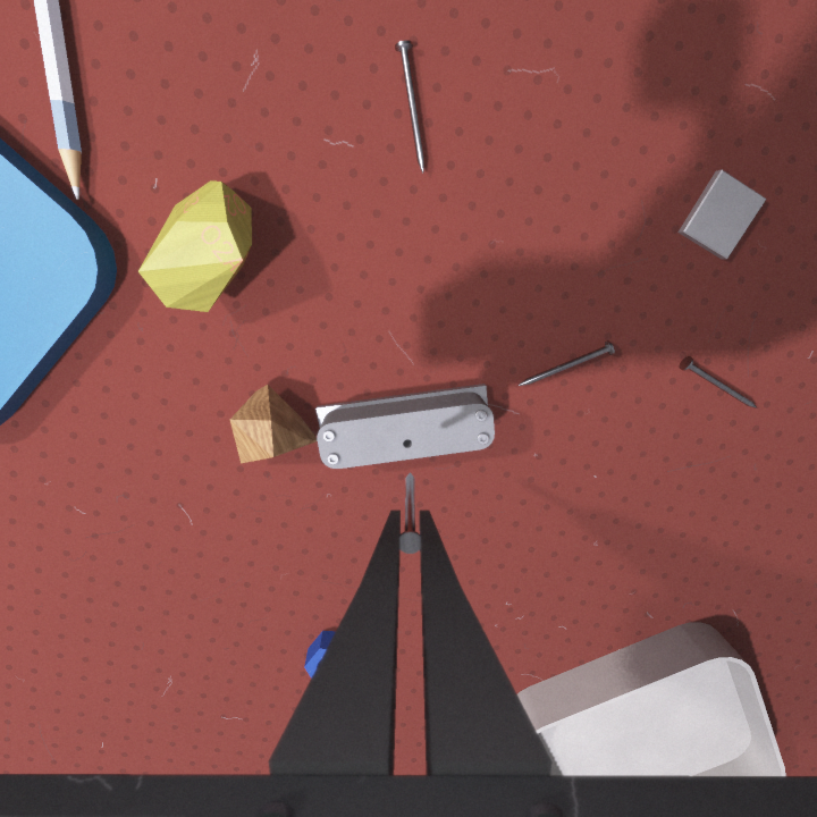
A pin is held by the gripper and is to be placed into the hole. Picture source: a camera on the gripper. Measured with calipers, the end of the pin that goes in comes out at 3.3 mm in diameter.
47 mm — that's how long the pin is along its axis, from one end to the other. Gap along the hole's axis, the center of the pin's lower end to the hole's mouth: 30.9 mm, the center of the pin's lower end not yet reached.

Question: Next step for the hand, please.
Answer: Tilt the pin's rear end 3 degrees right, pivoting on its tip. Shift the pin 0.001 m right. Then guide it straight in.

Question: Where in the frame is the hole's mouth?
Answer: [407, 443]

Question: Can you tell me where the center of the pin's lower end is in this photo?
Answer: [410, 473]

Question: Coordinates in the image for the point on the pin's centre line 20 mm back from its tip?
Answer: [410, 498]

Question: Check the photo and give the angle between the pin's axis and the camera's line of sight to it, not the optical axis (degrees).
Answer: 25

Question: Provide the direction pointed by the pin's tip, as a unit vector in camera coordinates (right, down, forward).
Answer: [0.00, -0.31, 0.95]

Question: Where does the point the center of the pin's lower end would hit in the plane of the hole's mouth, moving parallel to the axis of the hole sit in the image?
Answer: [406, 444]
